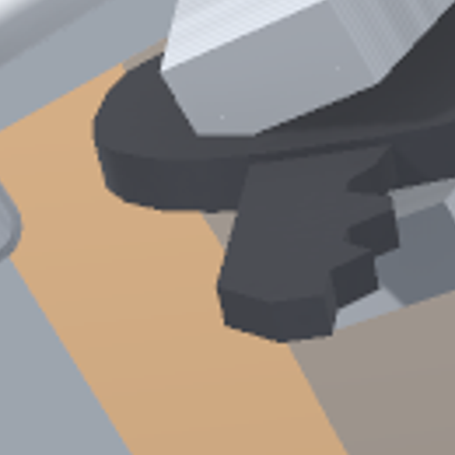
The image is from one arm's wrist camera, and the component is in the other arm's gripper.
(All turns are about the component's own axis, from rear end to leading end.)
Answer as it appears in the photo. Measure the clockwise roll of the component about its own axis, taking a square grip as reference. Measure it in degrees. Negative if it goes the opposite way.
+19.8

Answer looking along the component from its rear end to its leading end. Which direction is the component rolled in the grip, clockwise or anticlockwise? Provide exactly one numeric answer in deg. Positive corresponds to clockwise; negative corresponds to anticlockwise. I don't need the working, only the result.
-19.8

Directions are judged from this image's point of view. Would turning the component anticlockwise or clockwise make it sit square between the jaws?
anticlockwise

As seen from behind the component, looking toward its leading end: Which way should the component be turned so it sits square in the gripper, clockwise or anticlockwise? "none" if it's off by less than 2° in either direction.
clockwise

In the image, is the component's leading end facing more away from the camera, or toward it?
toward
